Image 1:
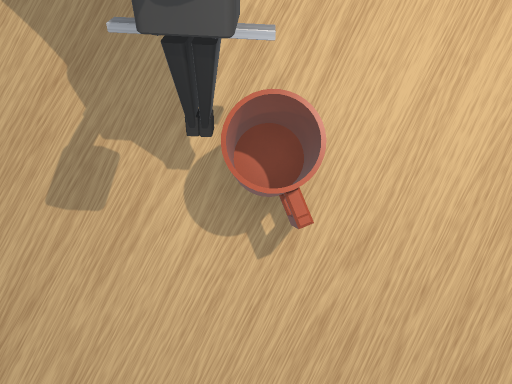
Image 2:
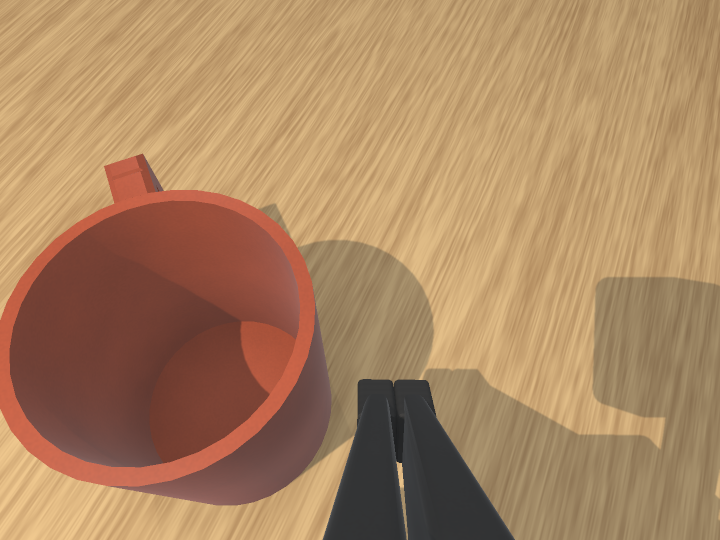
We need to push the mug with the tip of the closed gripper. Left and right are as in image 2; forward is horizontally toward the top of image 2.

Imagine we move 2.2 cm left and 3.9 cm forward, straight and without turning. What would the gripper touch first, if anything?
The mug
